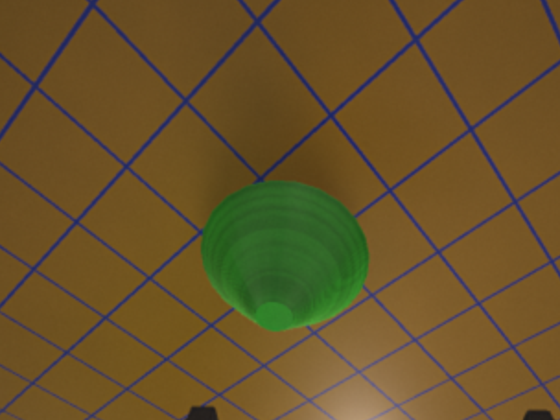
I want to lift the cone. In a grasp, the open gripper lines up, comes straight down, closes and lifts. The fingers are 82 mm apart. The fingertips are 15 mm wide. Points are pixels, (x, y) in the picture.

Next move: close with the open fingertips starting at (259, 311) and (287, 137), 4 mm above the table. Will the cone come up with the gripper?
No
